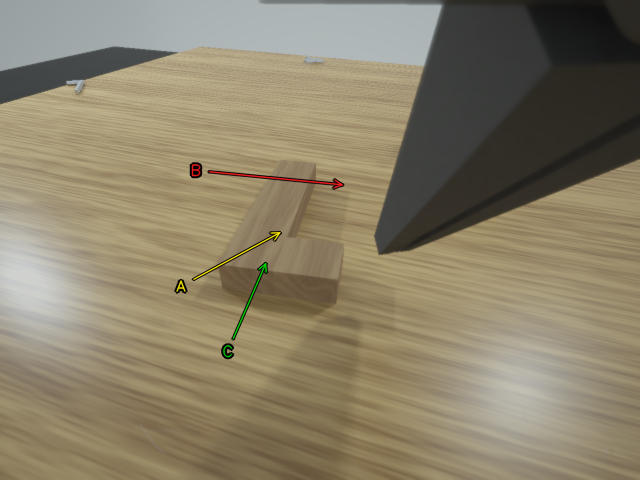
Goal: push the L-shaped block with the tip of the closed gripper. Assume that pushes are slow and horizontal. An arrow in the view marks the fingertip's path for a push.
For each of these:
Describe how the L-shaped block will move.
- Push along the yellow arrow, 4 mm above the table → It slides, and turns counterclockwise by about 25° (seen from above).
